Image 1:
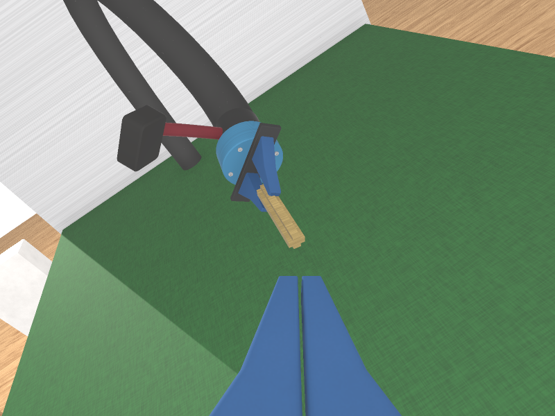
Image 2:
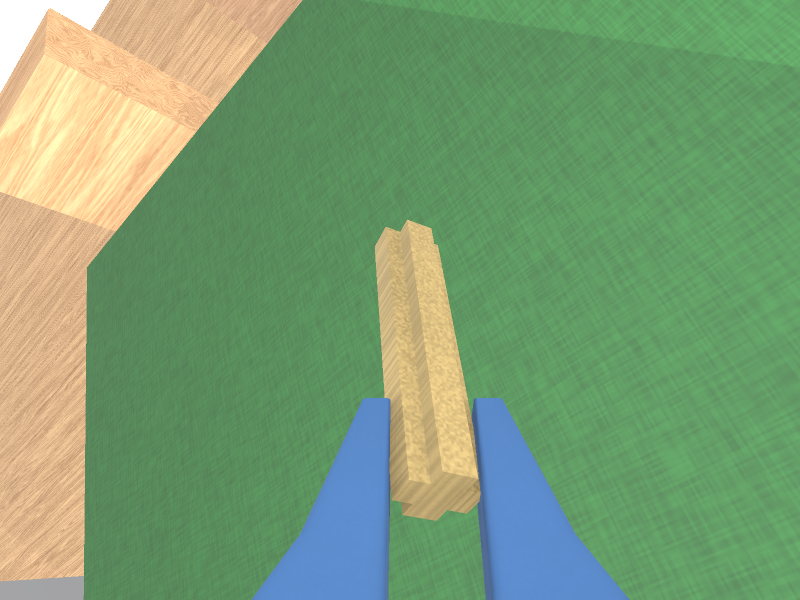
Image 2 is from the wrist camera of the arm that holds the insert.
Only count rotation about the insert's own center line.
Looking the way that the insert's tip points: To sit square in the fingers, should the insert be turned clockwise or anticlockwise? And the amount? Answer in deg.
anticlockwise, 26 deg
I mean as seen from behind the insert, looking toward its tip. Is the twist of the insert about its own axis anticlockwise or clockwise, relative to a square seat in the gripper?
clockwise
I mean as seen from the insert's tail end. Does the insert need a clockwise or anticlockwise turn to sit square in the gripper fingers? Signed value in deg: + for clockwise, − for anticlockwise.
-26
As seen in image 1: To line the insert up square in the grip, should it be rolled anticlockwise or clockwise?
clockwise
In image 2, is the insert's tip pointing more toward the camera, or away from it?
away
